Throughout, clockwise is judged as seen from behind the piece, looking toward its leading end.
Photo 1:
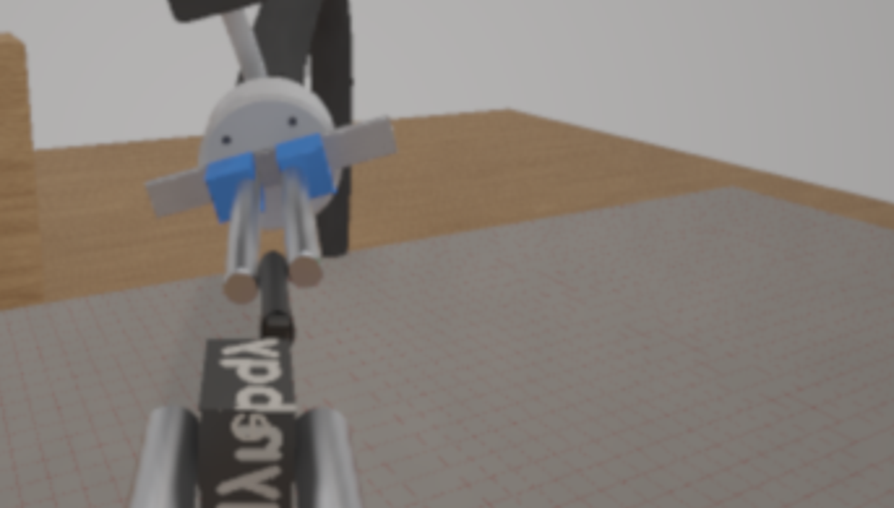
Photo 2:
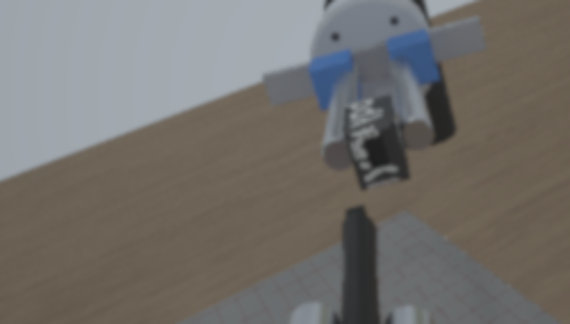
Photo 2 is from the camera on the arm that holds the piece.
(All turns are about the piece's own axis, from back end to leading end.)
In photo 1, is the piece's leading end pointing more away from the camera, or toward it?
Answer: toward

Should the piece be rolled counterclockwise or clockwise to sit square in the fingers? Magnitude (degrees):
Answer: clockwise, 18°

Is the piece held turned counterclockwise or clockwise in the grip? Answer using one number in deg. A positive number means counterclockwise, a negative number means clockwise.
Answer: 18
